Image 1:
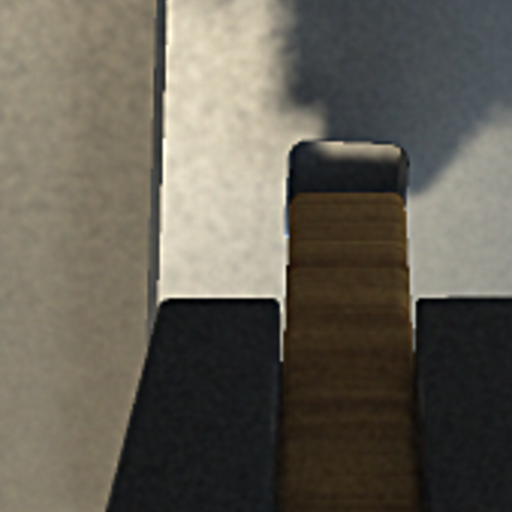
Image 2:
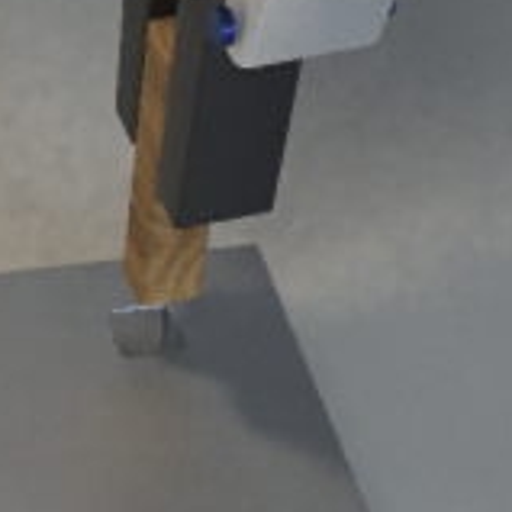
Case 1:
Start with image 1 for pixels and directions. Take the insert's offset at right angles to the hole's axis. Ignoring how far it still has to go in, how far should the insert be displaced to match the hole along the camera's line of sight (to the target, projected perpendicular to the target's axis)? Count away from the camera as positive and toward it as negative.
+0.9 mm

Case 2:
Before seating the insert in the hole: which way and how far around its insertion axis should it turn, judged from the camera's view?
clockwise 4°

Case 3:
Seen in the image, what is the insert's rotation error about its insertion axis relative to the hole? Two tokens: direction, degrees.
anticlockwise 4

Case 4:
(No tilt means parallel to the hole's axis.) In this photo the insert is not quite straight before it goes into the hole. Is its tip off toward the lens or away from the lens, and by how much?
Toward the lens, 3°

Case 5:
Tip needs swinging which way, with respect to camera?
Away from the camera.

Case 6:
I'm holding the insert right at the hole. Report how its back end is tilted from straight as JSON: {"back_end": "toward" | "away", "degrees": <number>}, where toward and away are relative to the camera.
{"back_end": "away", "degrees": 3}
